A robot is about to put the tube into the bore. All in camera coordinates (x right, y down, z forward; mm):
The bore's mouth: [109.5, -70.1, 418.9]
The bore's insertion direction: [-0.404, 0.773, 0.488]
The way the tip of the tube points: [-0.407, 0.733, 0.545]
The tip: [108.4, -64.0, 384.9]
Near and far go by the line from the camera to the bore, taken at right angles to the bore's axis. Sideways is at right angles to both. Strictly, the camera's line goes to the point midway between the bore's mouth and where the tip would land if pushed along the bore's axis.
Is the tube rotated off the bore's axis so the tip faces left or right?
left
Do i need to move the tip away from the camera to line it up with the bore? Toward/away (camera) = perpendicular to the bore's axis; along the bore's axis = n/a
yes
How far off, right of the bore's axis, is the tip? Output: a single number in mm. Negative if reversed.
7.0
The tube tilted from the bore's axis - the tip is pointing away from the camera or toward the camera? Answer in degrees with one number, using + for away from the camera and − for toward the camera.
4
